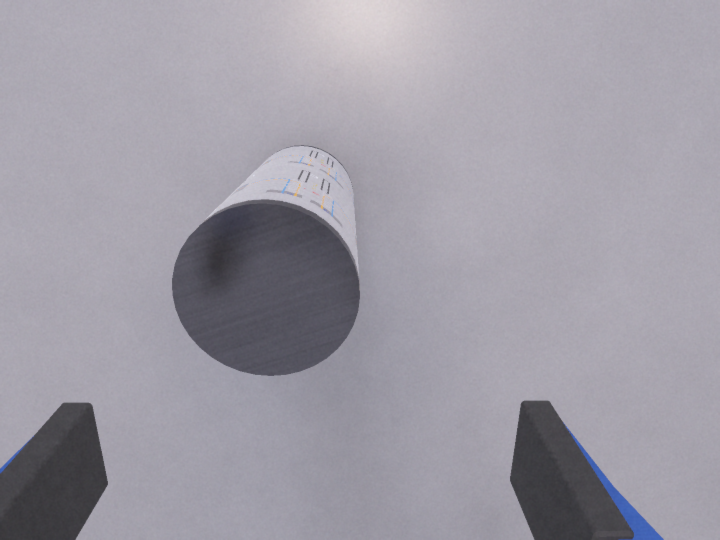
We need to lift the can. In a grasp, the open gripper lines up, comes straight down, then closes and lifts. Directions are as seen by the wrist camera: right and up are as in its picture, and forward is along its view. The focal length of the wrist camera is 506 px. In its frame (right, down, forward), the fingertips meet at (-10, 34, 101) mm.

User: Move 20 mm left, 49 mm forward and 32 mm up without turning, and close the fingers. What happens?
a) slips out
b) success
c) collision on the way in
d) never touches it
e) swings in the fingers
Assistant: b
